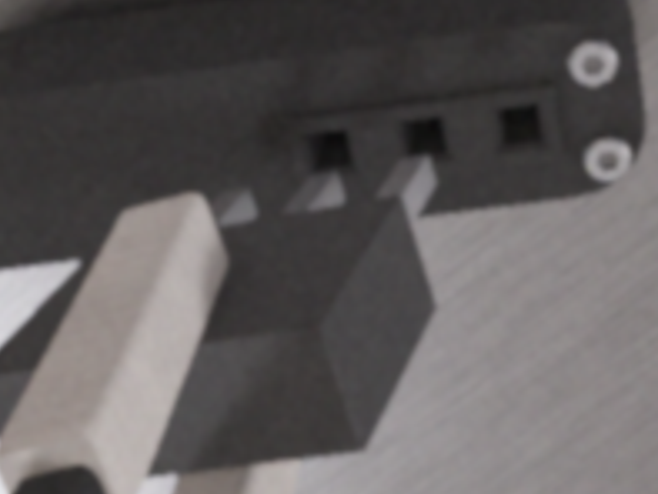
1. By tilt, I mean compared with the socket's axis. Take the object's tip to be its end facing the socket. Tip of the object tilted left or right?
Right

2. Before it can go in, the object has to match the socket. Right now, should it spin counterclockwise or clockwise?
clockwise

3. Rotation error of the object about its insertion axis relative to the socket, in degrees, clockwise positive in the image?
-8

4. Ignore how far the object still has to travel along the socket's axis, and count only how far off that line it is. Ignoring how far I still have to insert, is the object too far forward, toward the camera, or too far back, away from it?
It's too far back.

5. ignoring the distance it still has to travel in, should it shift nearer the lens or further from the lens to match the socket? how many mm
nearer the lens, 6 mm

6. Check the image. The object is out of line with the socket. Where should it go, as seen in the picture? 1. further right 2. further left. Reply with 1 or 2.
1
